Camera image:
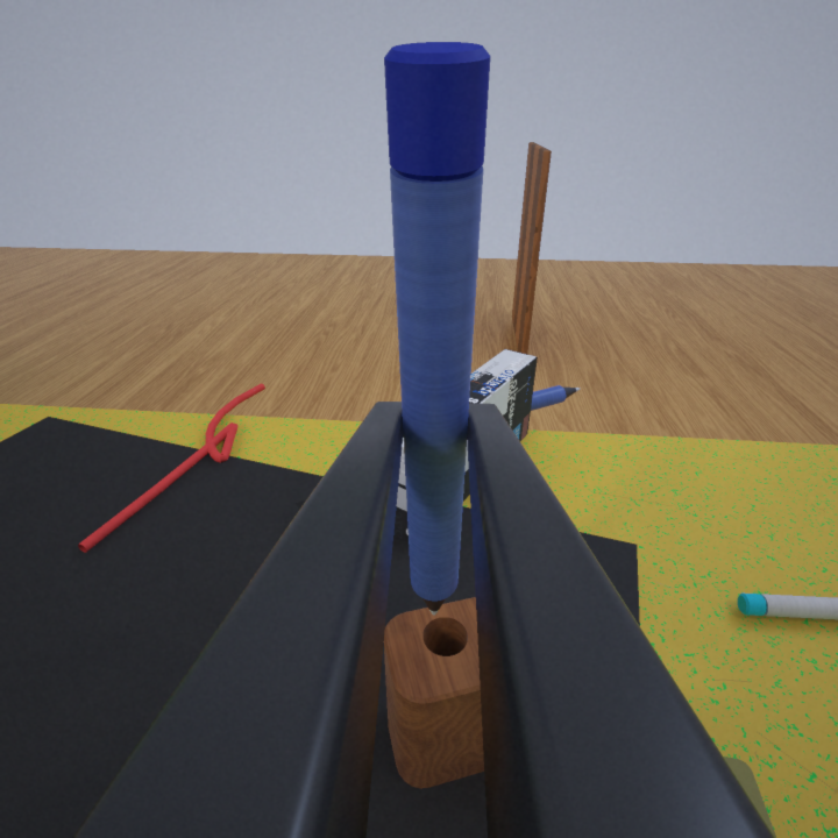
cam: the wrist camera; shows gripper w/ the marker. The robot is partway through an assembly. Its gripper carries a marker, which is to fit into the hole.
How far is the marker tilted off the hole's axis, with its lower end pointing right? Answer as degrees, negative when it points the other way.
0
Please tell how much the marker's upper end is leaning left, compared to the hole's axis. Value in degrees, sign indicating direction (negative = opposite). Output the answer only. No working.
0
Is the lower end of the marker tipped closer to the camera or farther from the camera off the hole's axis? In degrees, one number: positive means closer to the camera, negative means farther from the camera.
-11
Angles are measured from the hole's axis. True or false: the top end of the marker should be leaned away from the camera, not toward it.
True
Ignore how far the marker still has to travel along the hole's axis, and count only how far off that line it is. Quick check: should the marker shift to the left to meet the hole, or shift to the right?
It should shift to the right.
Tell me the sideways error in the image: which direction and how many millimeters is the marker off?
Left, 3.8 mm
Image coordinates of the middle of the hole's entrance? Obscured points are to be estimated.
(445, 636)
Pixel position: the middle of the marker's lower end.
(434, 613)
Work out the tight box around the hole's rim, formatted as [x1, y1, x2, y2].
[423, 617, 467, 656]
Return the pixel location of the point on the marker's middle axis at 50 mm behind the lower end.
(434, 515)
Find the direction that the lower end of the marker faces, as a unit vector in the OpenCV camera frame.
[0.02, 0.75, 0.66]
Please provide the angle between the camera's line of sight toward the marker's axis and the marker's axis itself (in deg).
28°
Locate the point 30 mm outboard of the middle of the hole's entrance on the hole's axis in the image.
(447, 571)
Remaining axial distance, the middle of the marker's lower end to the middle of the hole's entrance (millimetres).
11.2 mm
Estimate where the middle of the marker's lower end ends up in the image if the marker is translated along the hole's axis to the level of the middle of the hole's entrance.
(433, 635)
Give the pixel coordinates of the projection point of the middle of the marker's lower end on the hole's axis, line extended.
(446, 613)
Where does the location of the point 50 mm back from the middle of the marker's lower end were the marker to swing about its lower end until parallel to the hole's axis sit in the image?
(437, 489)
